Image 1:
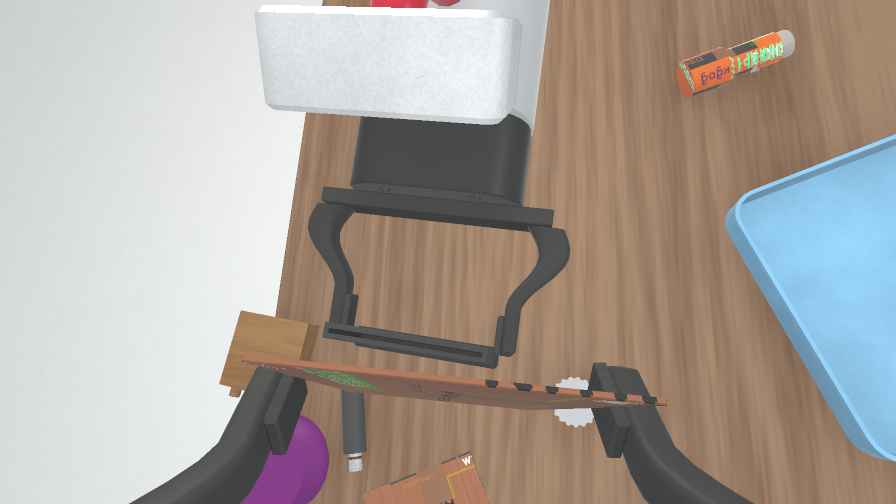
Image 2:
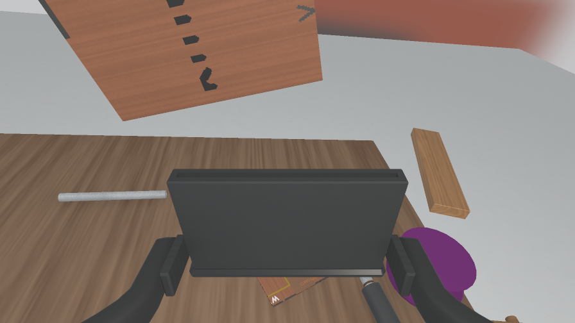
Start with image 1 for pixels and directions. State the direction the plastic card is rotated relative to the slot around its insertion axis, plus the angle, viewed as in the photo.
counterclockwise, 4.1°
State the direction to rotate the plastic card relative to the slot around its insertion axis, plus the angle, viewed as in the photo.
clockwise, 4.1°
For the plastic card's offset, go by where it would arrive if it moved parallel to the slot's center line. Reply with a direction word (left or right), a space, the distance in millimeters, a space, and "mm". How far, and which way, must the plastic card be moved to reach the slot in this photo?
left 15 mm
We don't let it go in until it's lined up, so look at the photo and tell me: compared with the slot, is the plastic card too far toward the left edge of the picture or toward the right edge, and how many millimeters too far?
Toward the right edge, 15 mm
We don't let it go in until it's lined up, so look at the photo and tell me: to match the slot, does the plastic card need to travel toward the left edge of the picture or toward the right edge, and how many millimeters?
Toward the left edge, 15 mm
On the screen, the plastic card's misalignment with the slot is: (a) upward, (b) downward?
(b) downward
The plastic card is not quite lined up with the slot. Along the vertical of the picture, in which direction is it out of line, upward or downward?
Downward
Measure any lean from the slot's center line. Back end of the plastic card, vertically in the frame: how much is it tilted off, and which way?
5.4°, up
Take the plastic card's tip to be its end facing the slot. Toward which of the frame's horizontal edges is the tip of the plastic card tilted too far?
Toward the bottom edge
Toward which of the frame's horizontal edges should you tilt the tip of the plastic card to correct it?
Toward the top edge
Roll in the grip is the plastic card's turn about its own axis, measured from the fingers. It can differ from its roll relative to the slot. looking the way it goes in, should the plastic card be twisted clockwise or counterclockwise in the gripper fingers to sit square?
counterclockwise
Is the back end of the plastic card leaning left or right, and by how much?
Right, 11.4°
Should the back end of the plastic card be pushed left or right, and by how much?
Left, 11.4°
